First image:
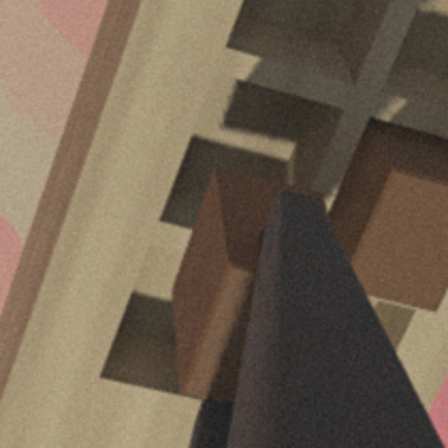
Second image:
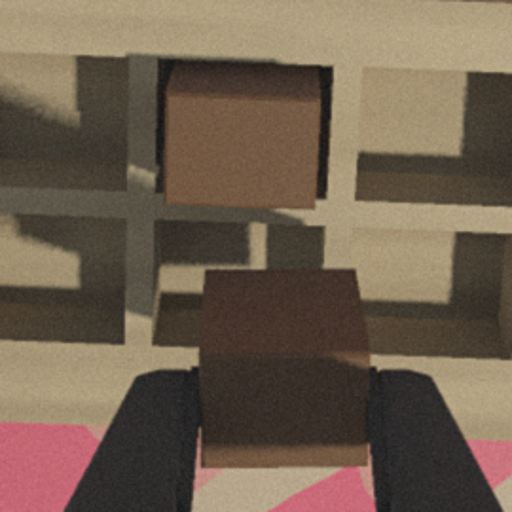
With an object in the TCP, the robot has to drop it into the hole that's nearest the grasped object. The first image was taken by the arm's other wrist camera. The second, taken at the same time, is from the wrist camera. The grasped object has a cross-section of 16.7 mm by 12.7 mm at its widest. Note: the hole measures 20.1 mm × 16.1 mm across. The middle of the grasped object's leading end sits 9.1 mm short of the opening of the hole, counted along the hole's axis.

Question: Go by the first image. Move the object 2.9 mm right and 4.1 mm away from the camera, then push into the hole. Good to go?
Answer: Not yet. That move goes the wrong way. Tilt the object's tail end 3° right, pivoting on its leading end. Turn it 2° clockwise, as seen from its tail end. Move the object 2.9 mm right and 4.1 mm toward the camera. Then guide it straight in.
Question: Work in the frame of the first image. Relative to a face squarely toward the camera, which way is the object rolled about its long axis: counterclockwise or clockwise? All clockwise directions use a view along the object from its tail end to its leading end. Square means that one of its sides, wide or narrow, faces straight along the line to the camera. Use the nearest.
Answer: clockwise
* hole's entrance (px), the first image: (250, 165)
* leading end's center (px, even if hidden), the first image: (245, 240)
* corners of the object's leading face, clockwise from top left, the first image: (216, 168), (317, 193), (273, 308), (175, 286)
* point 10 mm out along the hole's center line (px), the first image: (263, 207)
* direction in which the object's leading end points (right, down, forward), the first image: [-0.09, -0.50, 0.86]
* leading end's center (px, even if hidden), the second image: (280, 319)
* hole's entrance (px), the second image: (237, 286)
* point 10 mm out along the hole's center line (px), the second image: (234, 320)
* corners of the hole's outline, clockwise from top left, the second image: (154, 219), (325, 225), (319, 352), (151, 346)
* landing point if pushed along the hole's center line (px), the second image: (280, 289)
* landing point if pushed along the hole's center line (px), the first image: (235, 201)
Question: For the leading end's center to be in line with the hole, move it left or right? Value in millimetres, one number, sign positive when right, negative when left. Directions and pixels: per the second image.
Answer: -5.0
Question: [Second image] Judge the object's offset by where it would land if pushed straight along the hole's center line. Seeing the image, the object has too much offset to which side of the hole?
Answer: The right
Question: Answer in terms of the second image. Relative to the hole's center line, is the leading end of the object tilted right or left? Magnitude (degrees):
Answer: left, 1°
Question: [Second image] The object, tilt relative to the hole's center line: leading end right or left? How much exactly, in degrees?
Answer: left, 1°
